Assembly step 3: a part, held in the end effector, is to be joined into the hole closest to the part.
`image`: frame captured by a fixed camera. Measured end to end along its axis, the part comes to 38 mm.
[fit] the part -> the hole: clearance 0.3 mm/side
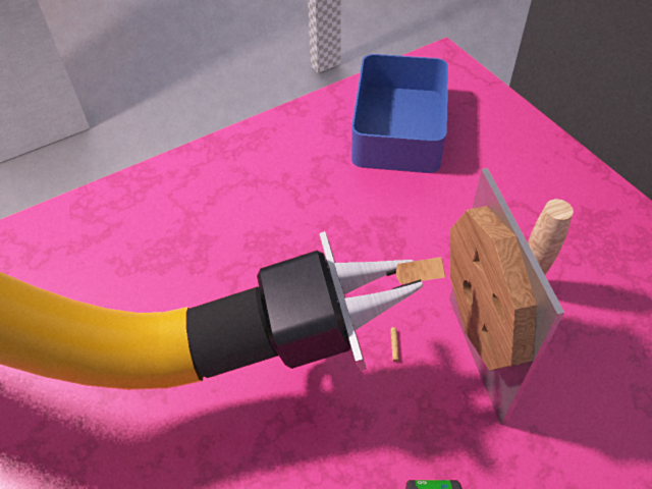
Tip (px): (442, 267)
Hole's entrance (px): (476, 260)
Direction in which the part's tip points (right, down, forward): [0.98, -0.15, 0.09]
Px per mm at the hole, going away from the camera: 0.4
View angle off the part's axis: 75°
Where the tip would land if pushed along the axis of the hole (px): (475, 261)

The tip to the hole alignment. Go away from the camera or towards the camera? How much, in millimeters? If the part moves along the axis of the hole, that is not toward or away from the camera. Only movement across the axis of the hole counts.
Hard to tell from this view: somewhere between 12.0 mm towards and 1.0 mm towards. I'd look again from closer, or from another side.

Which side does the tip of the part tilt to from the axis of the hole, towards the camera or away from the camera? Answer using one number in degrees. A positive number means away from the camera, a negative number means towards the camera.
-1

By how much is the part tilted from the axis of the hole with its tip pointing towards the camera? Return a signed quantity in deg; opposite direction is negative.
1

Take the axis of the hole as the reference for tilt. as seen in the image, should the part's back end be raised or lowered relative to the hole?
it should be lowered.

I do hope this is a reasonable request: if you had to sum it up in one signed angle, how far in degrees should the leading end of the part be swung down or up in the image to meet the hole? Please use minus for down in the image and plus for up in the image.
+2°
